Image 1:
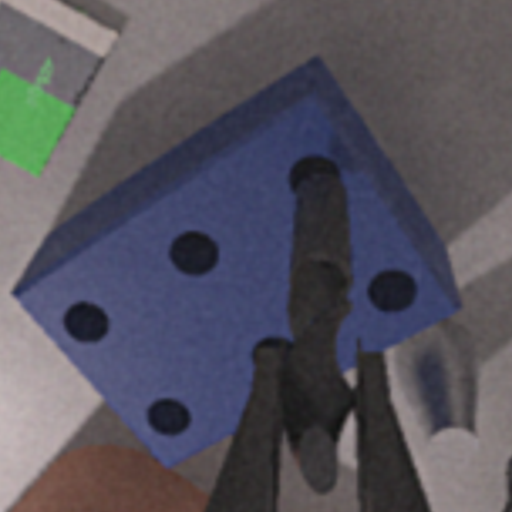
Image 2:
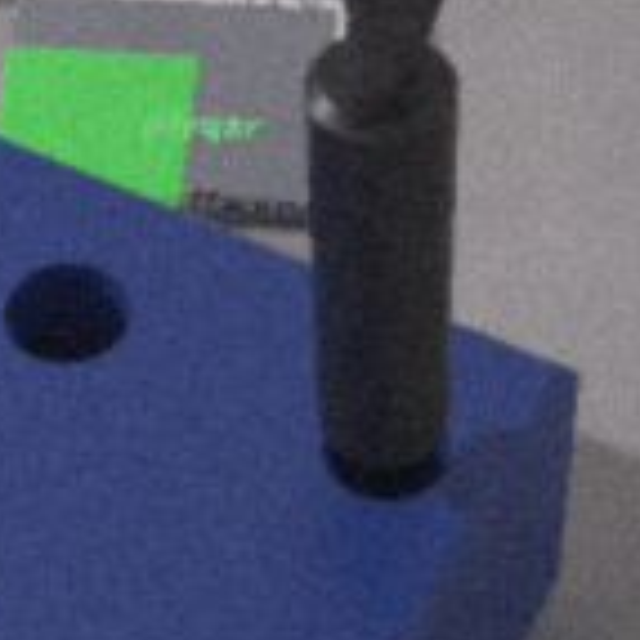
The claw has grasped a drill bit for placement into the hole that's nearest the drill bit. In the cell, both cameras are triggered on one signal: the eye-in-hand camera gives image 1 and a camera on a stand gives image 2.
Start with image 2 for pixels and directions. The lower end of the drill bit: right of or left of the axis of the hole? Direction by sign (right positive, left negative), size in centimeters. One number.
-0.05
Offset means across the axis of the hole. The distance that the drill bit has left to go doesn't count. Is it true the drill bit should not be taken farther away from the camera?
No
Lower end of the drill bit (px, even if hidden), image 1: (321, 195)
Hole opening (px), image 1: (314, 179)
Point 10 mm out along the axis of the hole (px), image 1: (314, 194)
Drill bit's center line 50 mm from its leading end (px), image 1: (320, 287)
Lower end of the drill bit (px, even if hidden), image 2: (383, 422)
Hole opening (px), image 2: (387, 446)
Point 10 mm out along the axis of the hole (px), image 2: (387, 387)
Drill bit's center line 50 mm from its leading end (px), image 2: (381, 59)
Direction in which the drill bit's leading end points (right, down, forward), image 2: [-0.03, 0.50, 0.86]
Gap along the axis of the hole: 0.74 cm
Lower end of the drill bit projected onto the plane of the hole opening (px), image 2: (383, 465)
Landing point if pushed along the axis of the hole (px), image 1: (321, 185)
